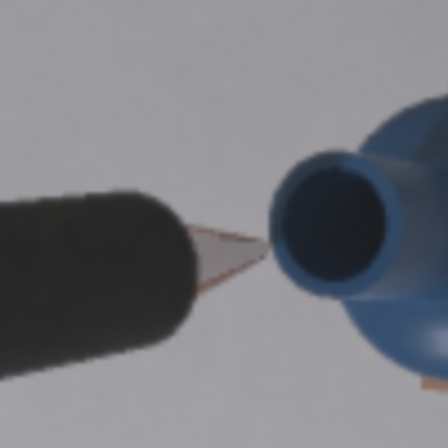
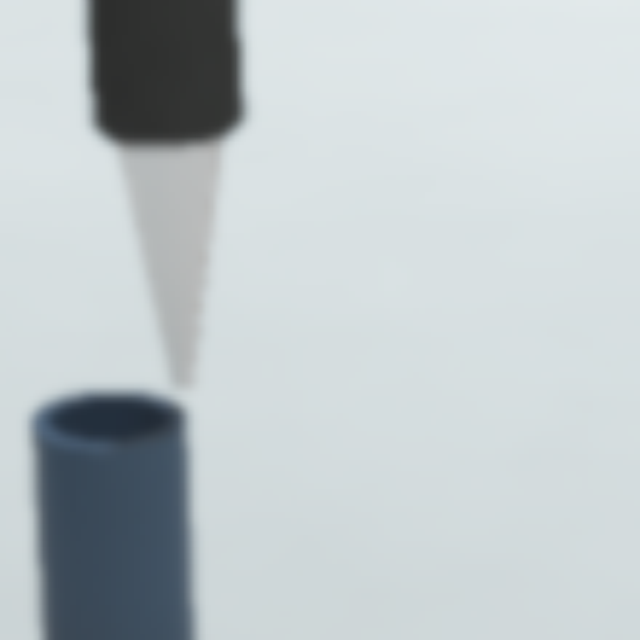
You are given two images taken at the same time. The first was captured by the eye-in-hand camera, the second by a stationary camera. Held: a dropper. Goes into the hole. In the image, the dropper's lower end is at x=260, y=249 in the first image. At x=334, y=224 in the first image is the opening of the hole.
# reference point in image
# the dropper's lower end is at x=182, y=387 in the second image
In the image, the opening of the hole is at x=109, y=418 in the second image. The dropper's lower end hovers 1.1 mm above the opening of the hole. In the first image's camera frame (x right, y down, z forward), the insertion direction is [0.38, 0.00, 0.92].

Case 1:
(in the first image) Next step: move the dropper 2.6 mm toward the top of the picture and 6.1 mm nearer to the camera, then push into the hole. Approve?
No. Swing the dropper's rear end 6 deg toward the top of the picture, pivoting on its tip. Then make that move, and guide it straight in.

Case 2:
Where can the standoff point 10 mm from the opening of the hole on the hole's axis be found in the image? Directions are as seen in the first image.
x=279, y=218

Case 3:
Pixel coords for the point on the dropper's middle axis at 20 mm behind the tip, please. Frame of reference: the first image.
x=138, y=268

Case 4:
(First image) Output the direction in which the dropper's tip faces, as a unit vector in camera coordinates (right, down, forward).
[0.38, -0.11, 0.92]

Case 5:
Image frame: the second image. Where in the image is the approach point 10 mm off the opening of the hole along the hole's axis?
x=104, y=298

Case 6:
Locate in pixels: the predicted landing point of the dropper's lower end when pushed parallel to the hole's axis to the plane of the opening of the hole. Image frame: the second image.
x=183, y=400

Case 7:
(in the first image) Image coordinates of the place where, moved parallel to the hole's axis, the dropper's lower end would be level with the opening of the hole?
x=266, y=249
